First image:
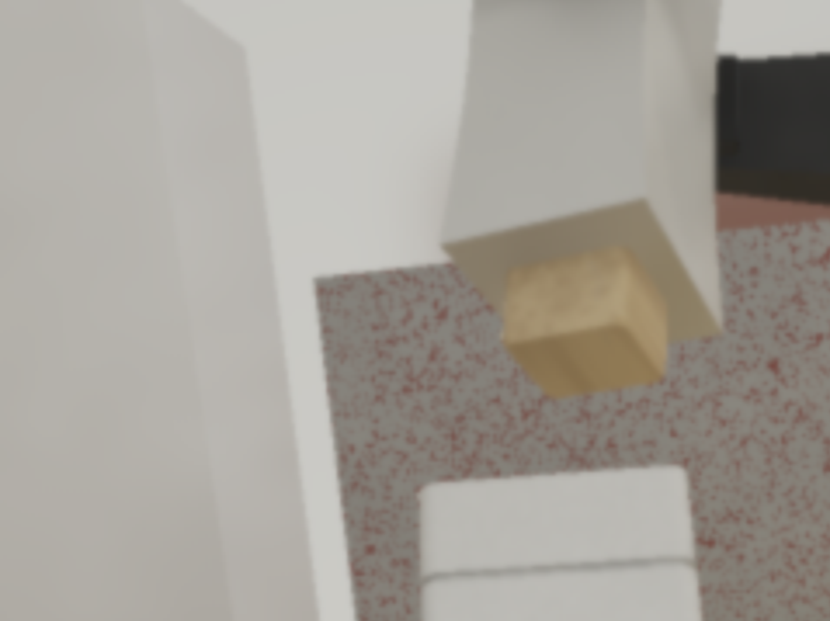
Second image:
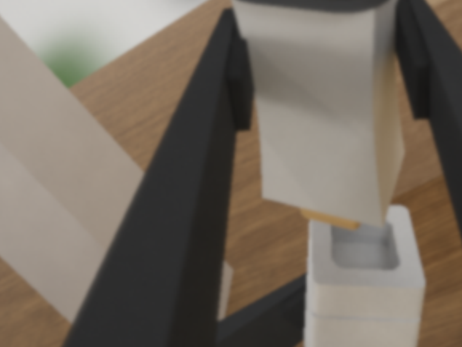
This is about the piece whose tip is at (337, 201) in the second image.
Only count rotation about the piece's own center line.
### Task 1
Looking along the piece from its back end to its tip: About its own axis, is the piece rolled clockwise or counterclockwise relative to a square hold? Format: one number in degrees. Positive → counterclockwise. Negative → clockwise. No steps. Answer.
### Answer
-21

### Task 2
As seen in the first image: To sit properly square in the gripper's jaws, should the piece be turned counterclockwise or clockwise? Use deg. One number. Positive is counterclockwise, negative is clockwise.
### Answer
-21
